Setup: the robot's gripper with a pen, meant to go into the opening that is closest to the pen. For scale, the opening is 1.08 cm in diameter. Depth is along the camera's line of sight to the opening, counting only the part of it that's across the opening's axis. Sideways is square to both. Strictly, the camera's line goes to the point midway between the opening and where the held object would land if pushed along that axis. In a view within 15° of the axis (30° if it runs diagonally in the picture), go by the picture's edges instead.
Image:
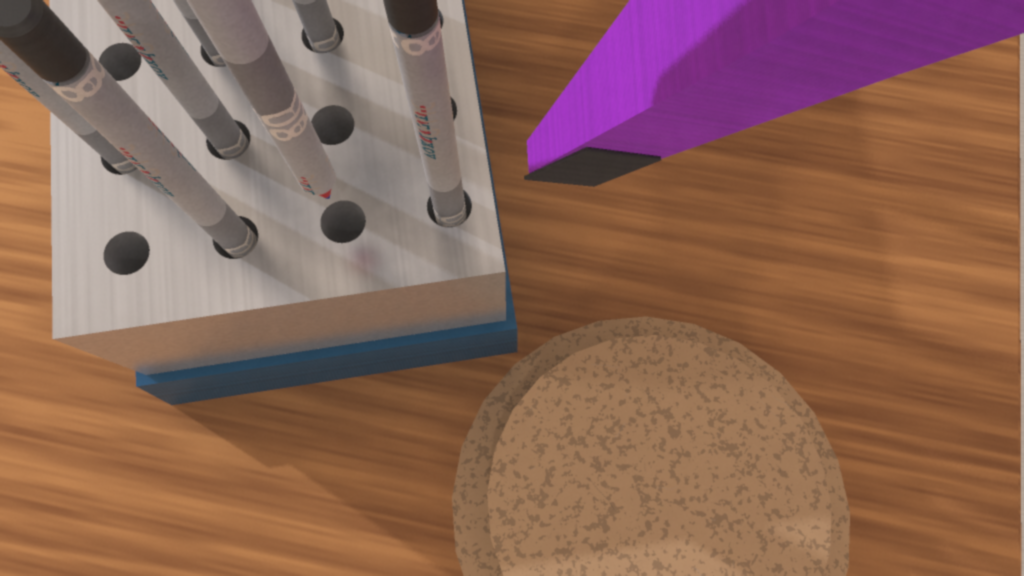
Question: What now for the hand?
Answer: It's lined up and straight, so push it straight in.
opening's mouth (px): [343, 221]
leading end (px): [328, 197]
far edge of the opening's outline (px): [332, 203]
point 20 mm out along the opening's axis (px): [324, 189]
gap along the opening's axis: 17.1 mm
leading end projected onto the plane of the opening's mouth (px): [343, 224]
